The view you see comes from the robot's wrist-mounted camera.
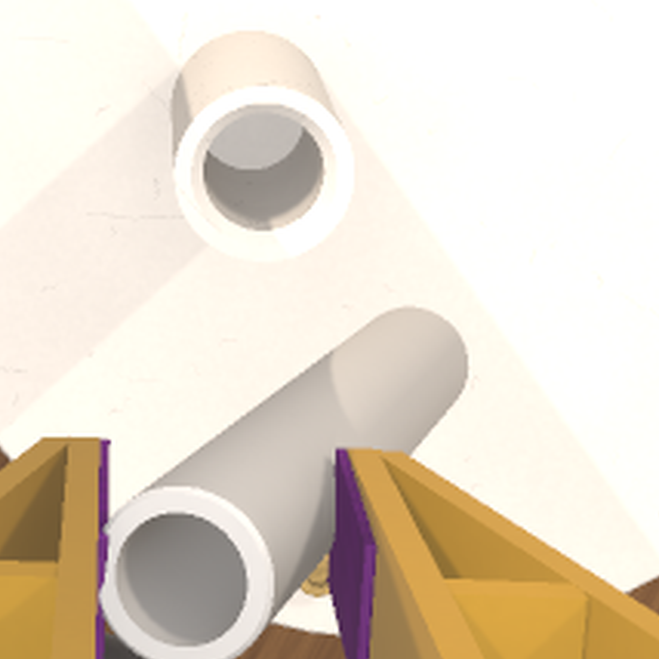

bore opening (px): (264,174)
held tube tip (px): (410,364)
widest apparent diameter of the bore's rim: 122 px
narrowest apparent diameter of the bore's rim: 118 px
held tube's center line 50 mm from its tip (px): (296,471)
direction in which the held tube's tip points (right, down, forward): [0.30, -0.09, 0.95]
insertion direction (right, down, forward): [0.02, -0.25, 0.97]
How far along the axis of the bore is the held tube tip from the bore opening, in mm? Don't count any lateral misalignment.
Unclear when looking along the axis: about 0 to 15 mm. A side view would help.
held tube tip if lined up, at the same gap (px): (265,179)
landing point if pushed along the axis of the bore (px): (408,358)
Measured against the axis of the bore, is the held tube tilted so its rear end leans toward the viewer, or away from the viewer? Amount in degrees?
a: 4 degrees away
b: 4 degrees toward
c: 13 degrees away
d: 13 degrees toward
d
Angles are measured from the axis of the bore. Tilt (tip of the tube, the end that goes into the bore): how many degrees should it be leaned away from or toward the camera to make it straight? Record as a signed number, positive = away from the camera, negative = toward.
-13°
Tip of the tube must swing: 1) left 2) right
1
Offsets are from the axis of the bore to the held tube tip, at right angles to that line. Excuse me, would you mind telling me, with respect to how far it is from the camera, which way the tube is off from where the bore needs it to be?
Too far from the camera
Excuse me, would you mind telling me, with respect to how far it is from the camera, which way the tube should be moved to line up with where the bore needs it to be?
Nearer the camera
